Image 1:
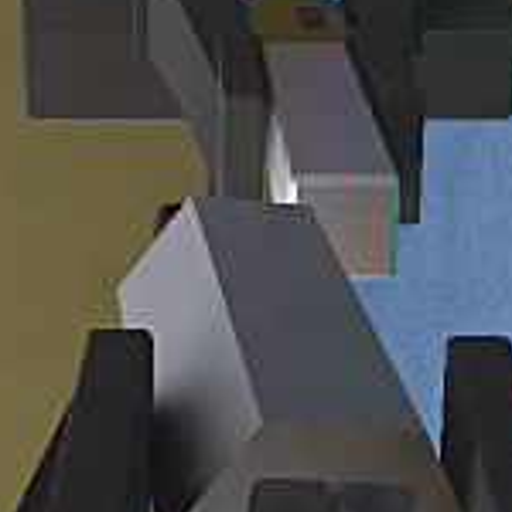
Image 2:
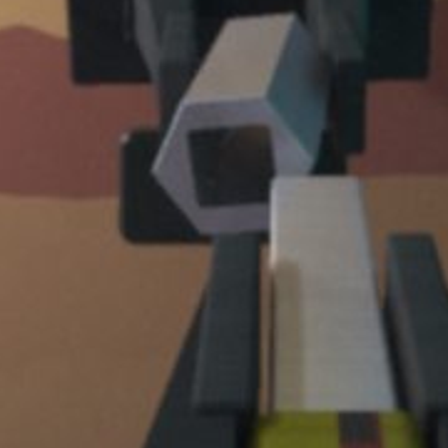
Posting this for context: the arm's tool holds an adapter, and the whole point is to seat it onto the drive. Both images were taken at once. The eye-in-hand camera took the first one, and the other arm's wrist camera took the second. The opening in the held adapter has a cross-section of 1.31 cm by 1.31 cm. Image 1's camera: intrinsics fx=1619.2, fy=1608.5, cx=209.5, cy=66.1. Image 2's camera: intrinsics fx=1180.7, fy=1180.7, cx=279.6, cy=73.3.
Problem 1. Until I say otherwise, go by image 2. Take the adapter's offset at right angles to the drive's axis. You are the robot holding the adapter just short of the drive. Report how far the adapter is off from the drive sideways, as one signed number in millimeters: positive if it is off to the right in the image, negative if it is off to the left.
-12.5 mm

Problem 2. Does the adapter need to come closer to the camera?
No.

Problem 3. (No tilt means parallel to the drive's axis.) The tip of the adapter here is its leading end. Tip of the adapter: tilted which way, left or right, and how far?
6° to the left

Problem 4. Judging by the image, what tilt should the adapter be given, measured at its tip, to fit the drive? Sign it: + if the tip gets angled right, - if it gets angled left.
6°

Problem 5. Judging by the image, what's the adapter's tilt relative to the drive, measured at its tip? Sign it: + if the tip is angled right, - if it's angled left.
-6°
